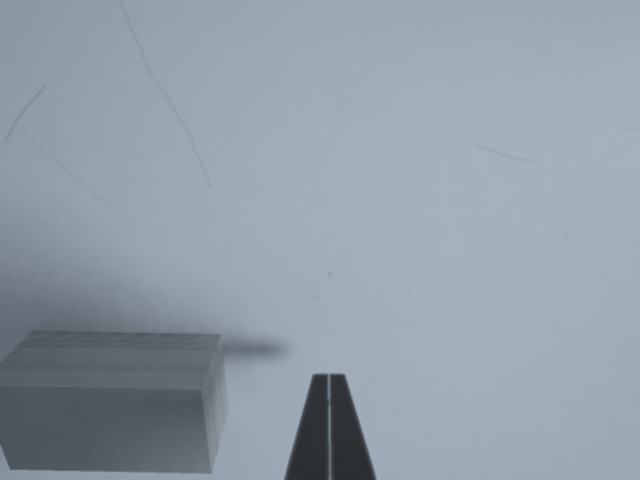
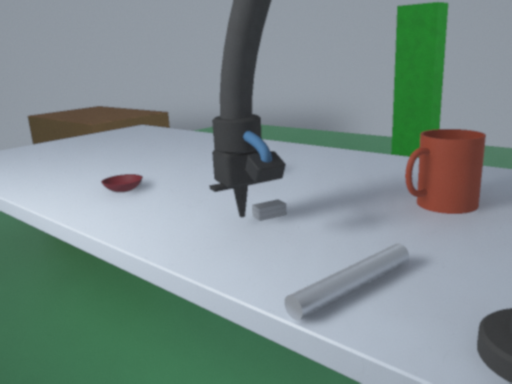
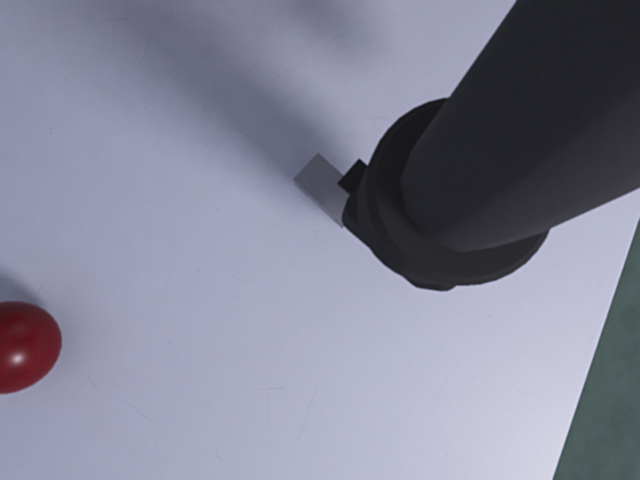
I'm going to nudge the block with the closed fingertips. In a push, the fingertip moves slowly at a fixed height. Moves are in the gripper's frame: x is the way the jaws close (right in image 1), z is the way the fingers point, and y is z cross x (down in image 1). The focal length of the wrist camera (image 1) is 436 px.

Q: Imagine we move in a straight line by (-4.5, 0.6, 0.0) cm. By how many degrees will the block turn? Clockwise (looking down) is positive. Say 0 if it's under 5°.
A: 0

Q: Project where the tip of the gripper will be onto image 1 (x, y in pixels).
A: (137, 402)

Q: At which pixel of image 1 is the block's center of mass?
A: (119, 399)

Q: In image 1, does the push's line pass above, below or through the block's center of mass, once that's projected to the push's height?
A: Through it

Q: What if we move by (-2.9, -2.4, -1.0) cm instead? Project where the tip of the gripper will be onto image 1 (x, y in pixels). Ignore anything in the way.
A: (173, 314)

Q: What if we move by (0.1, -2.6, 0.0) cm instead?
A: (331, 279)
